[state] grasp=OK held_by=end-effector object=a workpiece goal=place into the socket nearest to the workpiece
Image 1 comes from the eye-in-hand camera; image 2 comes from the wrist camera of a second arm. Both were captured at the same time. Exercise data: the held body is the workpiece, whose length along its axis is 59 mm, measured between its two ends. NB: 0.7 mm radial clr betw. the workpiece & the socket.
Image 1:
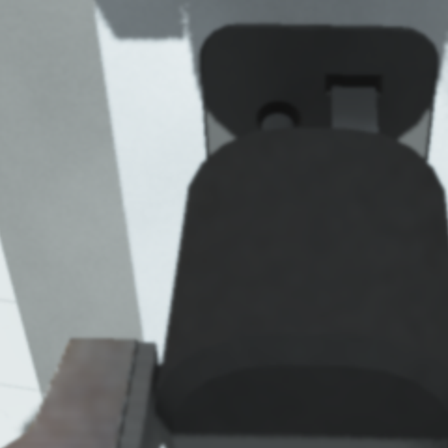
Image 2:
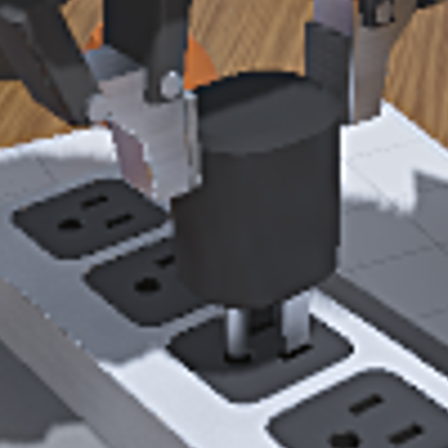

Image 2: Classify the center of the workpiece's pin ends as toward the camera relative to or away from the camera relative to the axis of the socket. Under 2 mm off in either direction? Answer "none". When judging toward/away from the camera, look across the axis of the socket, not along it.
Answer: none

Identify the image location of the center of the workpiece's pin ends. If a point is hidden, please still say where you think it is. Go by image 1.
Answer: [317, 125]

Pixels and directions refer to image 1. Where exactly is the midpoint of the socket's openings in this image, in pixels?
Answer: [317, 120]

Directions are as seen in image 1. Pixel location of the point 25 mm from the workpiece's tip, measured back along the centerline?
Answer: [315, 237]

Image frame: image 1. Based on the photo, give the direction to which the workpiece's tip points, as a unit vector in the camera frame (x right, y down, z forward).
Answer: [0.02, -0.72, 0.69]

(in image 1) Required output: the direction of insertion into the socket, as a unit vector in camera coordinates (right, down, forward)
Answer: [0.02, -0.71, 0.70]

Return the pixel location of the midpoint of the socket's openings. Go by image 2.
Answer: [259, 346]

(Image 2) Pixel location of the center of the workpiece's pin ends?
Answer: [259, 342]

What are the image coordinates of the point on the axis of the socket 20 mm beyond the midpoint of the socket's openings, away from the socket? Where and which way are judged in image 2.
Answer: [256, 271]

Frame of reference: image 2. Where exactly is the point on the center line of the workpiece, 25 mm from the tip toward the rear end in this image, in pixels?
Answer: [256, 247]

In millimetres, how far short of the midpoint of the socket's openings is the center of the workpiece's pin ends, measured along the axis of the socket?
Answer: 1.3 mm

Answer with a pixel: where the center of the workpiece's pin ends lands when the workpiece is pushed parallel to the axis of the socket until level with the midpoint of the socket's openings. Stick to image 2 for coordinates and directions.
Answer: [259, 346]

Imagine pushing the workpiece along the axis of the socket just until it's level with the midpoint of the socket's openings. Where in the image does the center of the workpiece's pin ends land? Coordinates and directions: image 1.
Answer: [317, 120]
